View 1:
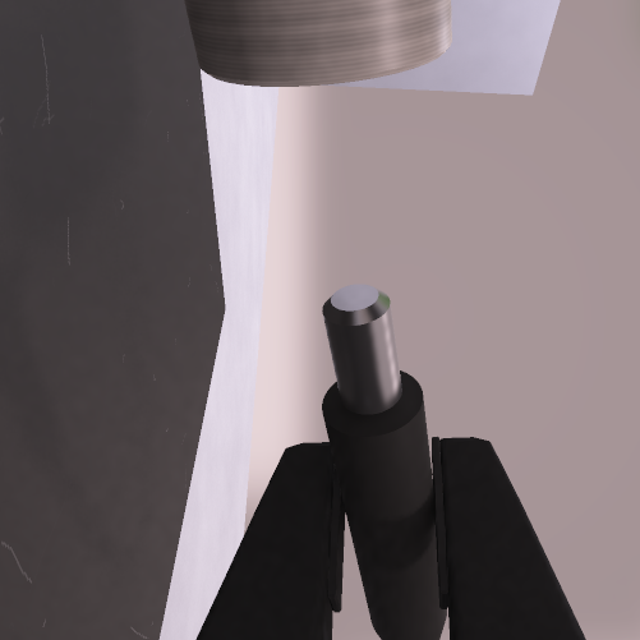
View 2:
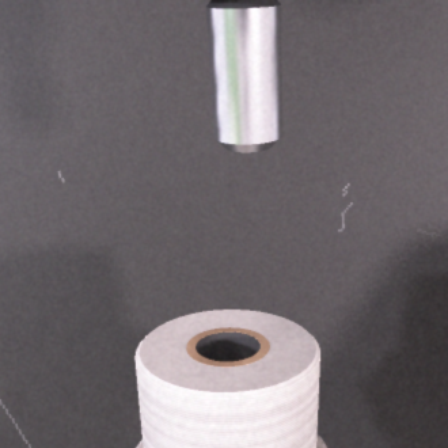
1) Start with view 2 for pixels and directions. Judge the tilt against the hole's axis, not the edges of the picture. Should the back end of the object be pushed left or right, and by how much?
Right, 2°
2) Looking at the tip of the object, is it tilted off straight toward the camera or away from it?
Away
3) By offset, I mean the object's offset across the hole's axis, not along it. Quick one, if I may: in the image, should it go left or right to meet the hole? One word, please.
left
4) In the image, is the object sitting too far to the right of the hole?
Yes
